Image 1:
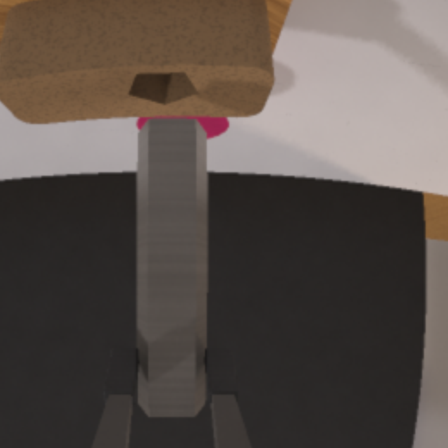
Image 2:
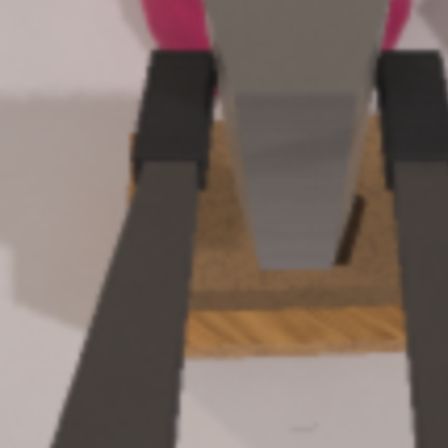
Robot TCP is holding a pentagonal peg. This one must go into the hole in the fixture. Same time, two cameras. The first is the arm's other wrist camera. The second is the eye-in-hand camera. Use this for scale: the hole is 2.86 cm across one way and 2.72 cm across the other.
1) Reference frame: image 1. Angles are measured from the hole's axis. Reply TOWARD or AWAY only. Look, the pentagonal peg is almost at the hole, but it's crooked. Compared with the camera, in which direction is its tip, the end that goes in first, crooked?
TOWARD

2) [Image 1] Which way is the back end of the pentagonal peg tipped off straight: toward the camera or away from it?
The back end is tipped away from the camera.

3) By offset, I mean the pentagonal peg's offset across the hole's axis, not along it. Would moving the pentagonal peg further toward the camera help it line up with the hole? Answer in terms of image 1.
No

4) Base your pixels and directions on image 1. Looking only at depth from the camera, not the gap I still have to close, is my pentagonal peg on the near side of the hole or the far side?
It's on the near side.

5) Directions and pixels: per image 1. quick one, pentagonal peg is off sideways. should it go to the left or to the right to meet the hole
to the left

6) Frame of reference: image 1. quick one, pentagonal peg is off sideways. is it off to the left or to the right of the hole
to the right

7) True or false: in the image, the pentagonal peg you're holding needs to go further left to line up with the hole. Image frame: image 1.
True
